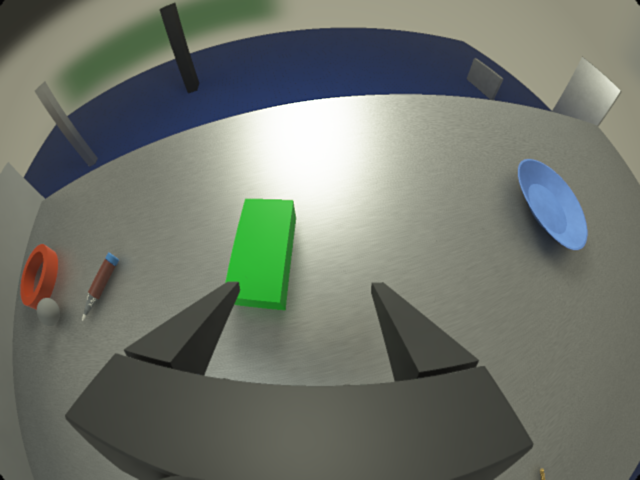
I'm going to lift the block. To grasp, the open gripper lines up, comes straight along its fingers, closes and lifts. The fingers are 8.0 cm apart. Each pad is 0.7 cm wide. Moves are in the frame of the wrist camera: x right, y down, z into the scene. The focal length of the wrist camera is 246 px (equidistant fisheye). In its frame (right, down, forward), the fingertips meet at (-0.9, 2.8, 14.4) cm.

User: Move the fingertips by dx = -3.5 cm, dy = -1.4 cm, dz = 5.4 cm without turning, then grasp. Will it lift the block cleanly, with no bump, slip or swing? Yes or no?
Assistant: Yes

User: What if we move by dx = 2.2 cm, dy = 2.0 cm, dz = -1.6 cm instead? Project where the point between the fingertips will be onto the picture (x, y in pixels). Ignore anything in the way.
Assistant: (343, 328)

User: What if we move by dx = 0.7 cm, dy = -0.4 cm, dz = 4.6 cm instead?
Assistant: (316, 271)
